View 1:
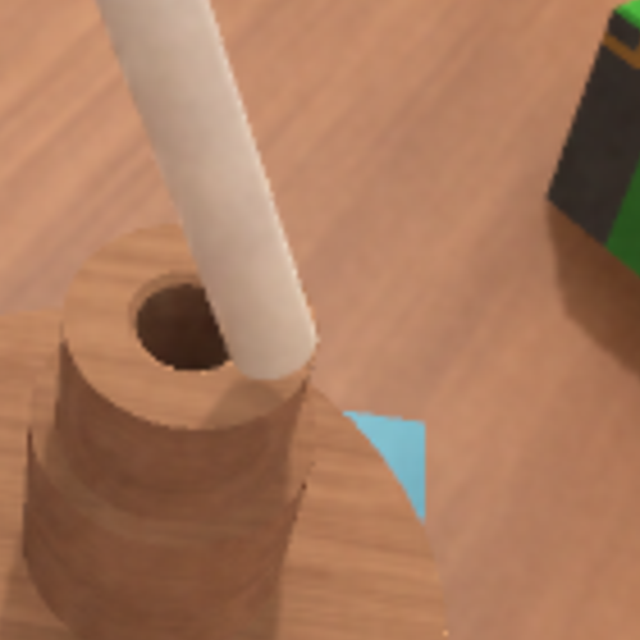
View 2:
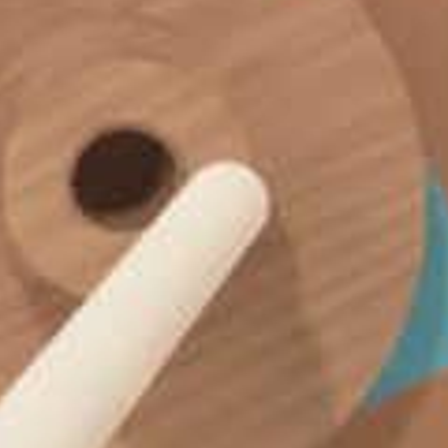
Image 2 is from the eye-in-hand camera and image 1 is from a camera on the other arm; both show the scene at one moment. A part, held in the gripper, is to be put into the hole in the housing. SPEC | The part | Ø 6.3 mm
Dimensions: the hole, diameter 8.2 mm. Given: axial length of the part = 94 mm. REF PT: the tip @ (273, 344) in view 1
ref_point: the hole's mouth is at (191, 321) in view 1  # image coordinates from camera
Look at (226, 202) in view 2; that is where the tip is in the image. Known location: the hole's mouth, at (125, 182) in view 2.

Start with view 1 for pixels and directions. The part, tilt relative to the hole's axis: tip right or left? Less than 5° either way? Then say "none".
right

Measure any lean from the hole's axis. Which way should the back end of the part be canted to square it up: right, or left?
It should be canted right.

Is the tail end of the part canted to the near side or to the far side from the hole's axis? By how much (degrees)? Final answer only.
1° to the far side

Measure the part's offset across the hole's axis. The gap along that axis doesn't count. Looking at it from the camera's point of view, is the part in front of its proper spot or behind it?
front

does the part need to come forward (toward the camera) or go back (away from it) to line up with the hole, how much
back, 3.7 mm
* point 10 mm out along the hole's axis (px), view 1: (206, 234)
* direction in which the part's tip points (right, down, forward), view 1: [0.26, 0.70, 0.66]
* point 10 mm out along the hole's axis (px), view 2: (139, 202)
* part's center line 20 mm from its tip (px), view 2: (162, 284)
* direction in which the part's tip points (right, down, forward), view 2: [0.42, -0.32, 0.85]
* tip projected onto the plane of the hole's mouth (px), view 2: (219, 194)
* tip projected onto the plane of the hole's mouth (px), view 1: (265, 378)

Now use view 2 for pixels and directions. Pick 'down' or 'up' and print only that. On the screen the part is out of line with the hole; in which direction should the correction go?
up

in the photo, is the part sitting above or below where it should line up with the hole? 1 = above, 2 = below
2
